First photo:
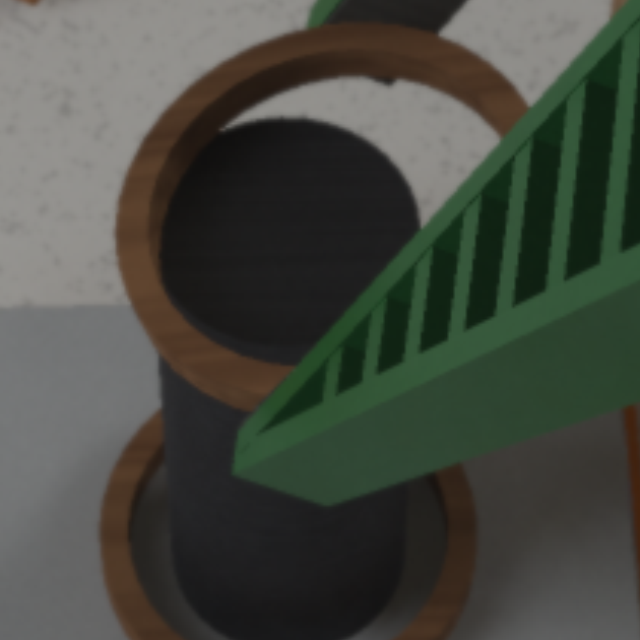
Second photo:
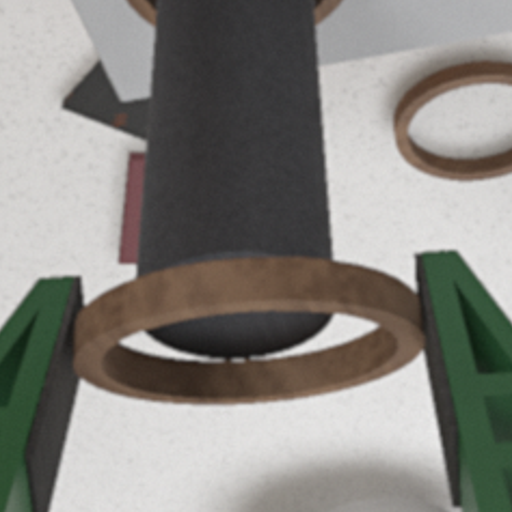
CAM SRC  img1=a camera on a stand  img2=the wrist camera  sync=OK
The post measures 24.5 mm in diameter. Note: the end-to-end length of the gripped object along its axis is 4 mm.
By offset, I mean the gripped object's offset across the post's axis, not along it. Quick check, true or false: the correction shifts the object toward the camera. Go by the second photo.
False

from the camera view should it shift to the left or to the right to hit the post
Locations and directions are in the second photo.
to the left

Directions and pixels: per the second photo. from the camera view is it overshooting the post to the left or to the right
to the right

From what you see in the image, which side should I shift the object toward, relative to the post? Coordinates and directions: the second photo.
The left

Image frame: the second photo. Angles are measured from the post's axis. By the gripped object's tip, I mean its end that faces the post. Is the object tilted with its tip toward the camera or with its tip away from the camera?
It's tilted 12° with its tip toward the camera.

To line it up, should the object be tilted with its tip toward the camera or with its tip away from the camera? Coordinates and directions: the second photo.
Tilt it 12° with its tip away from the camera.

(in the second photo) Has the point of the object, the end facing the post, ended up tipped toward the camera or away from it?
Toward the camera

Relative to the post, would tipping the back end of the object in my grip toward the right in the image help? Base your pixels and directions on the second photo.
No
